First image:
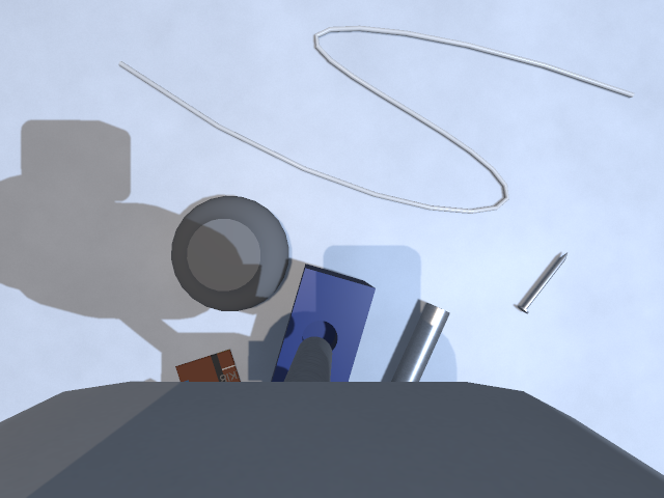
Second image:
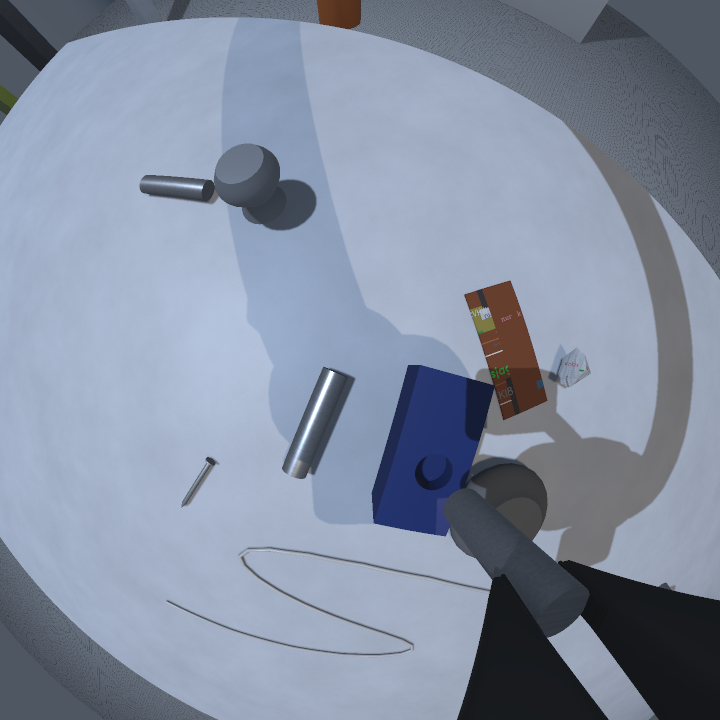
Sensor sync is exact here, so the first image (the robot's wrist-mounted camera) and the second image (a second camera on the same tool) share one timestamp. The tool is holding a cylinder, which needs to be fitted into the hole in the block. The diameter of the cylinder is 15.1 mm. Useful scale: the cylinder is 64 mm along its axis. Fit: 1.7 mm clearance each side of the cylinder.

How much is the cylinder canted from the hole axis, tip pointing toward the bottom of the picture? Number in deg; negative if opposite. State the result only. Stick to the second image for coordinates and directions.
-1
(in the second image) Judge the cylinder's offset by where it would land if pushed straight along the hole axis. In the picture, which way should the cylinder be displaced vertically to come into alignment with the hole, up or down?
Up
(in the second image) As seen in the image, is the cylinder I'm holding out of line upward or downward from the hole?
downward
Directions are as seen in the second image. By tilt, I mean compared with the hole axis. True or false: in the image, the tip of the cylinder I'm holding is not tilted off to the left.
False
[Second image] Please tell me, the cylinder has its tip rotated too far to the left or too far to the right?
Too far to the left.
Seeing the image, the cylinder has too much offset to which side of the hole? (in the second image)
The right
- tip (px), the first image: (314, 354)
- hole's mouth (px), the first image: (319, 338)
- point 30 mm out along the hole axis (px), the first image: (322, 355)
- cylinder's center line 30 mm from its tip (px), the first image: (309, 377)
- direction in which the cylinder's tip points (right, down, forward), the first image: [0.02, 0.00, 1.00]
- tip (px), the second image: (462, 506)
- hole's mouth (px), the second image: (434, 472)
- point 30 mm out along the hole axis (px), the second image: (450, 496)
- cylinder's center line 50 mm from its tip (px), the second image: (532, 582)
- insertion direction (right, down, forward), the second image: [0.00, 0.02, 1.00]
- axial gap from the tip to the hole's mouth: 35.9 mm
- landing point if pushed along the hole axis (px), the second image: (441, 476)
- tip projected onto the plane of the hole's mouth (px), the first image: (313, 334)
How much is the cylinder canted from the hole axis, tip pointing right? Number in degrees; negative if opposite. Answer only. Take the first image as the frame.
+5
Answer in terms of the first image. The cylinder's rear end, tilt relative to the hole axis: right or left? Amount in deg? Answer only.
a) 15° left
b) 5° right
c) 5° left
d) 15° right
c
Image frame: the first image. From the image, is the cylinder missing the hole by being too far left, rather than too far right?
Yes
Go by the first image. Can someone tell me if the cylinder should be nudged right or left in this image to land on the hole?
It should be nudged right.
